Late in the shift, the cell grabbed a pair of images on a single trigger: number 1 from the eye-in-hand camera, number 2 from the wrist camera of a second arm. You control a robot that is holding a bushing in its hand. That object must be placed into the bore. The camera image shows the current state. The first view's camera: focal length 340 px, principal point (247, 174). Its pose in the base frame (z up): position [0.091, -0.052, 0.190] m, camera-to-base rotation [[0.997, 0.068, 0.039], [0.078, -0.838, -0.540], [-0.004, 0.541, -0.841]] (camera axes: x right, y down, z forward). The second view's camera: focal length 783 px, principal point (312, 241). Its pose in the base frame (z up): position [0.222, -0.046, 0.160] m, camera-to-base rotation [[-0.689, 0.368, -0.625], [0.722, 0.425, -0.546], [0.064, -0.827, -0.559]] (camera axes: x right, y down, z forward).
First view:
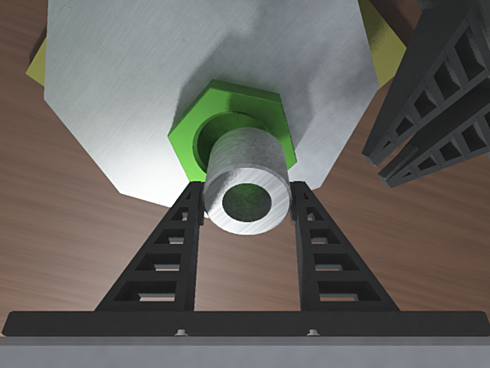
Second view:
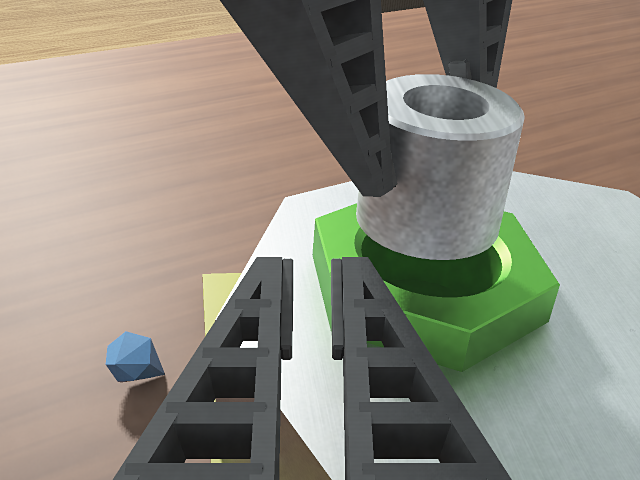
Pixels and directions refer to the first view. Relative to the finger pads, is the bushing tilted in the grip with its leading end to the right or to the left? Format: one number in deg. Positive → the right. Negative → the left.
1
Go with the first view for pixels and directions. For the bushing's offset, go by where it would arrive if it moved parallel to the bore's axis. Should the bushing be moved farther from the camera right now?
Yes
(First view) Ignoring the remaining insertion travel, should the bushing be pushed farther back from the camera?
Yes.
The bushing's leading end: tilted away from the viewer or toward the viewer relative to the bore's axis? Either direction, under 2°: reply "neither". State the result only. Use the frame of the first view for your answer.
neither
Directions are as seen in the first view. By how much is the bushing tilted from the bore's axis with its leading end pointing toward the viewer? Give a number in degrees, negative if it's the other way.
1
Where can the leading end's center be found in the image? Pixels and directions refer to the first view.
(247, 161)
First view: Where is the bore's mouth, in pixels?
(233, 149)
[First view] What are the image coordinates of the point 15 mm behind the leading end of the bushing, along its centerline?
(247, 182)
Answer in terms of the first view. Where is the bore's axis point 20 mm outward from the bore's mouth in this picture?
(231, 174)
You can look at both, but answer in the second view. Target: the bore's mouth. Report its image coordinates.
(432, 248)
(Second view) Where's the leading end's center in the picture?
(427, 219)
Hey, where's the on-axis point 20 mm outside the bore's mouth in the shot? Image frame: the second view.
(446, 173)
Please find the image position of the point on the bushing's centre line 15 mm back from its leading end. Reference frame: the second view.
(437, 157)
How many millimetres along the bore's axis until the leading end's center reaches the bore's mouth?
11.1 mm
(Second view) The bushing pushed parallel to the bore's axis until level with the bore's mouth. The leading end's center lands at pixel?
(419, 260)
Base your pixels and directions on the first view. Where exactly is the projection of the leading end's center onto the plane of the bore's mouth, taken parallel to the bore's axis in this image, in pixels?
(247, 148)
